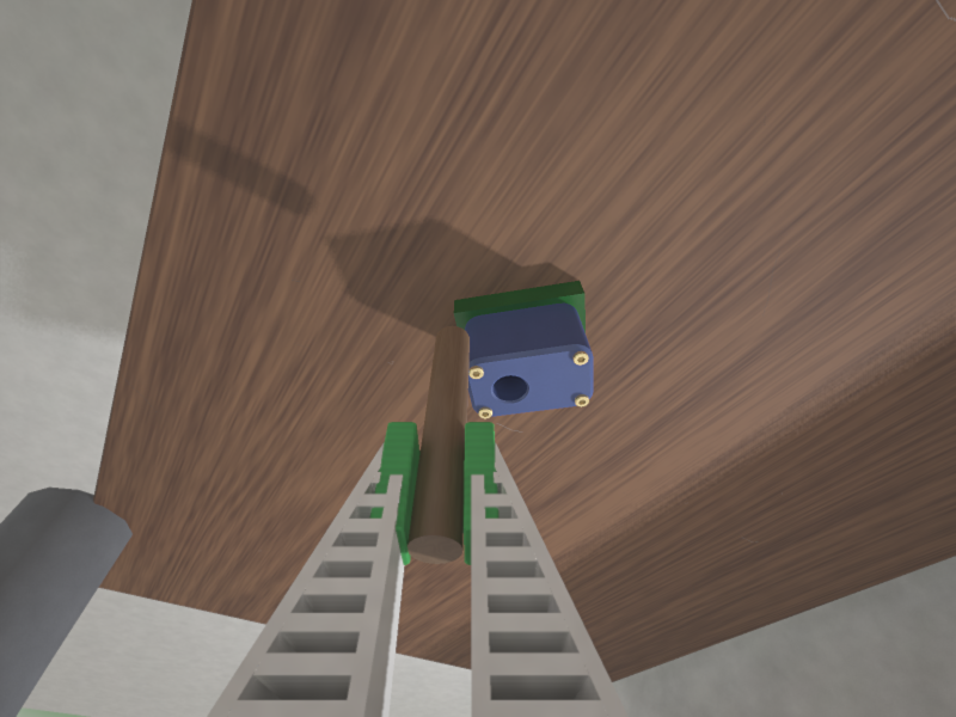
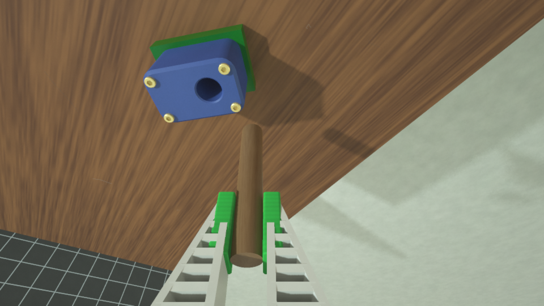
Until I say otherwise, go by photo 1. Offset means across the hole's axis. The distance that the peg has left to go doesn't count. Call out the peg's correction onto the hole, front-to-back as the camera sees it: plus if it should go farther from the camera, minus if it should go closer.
+28.6 mm
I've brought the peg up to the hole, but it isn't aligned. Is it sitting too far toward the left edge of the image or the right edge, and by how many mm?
The left edge, 22.3 mm
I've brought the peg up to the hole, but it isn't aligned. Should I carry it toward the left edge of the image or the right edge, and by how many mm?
The right edge, 22.3 mm
